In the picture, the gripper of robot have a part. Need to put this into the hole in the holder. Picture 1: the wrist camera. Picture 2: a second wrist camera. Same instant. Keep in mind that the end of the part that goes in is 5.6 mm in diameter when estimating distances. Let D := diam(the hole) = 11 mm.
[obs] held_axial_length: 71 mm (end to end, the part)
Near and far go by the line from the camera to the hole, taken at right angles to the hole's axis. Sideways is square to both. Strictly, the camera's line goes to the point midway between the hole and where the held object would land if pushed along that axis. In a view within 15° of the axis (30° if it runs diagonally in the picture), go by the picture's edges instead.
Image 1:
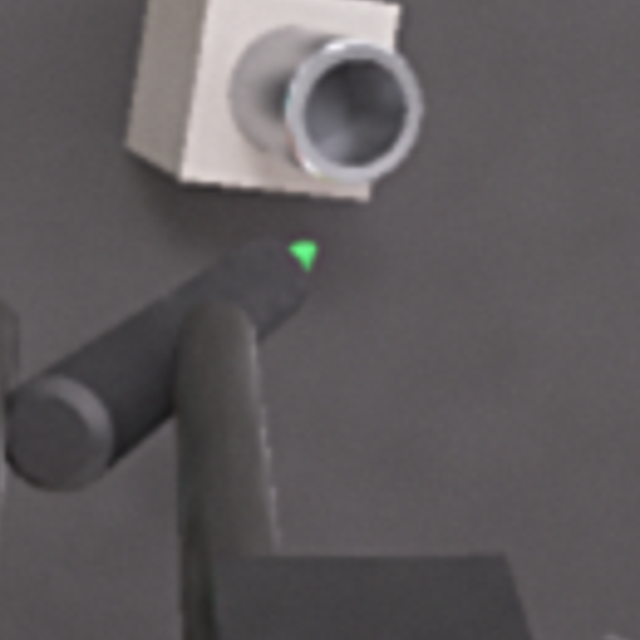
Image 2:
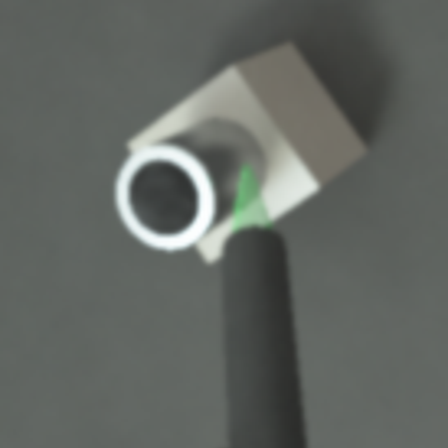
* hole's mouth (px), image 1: (355, 113)
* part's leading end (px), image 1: (308, 249)
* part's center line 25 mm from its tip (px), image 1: (241, 299)
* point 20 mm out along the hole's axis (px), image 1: (434, 139)
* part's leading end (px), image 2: (247, 168)
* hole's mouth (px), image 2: (163, 198)
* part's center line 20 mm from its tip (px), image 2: (255, 269)
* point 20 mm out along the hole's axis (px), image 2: (93, 238)
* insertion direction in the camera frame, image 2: [0.37, -0.15, 0.92]
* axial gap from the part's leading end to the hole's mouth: 2.0 mm
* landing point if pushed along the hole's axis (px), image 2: (253, 164)
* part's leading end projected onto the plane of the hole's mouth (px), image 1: (302, 245)
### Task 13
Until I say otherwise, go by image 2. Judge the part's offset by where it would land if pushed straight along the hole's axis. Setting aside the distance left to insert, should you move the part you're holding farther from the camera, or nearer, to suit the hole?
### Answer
Farther
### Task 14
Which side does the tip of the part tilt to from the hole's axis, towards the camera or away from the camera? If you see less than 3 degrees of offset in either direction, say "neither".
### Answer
away
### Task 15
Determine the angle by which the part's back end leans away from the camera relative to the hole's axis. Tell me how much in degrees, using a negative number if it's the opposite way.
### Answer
-7
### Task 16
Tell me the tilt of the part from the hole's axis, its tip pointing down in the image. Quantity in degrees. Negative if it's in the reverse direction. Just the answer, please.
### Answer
-31
